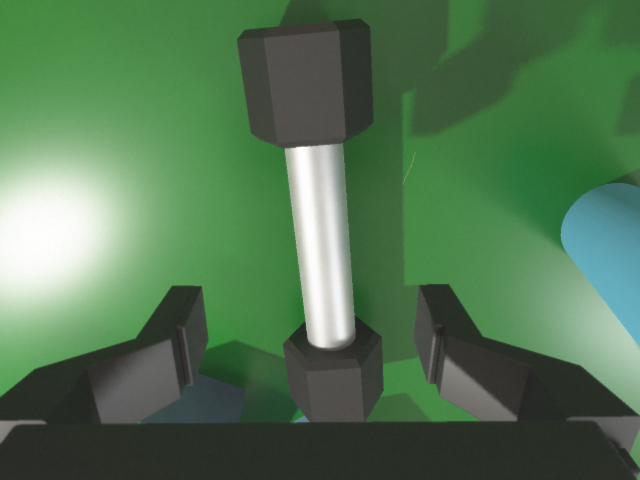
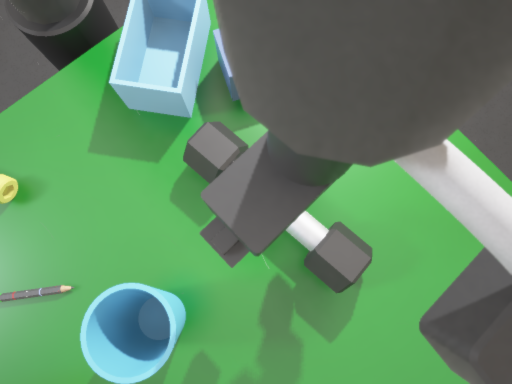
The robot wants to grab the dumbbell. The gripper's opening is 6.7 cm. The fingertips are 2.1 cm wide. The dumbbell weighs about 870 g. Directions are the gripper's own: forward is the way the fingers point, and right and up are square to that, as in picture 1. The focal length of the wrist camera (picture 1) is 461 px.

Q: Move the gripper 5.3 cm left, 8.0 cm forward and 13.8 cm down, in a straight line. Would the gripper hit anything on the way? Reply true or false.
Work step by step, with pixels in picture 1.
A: Path of the gripper's tip: (311, 312) to (227, 429)
Height above the table: 8.6 cm to 0.6 cm
After 9.1 cm, a finger hits the dumbbell at (324, 376).
Answer: true

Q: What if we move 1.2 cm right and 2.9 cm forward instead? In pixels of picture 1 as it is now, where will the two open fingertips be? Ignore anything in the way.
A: (254, 269) and (432, 268)

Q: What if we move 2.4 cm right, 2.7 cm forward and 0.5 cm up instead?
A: (285, 258) and (467, 257)

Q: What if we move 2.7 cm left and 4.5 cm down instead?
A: (143, 417) and (330, 416)
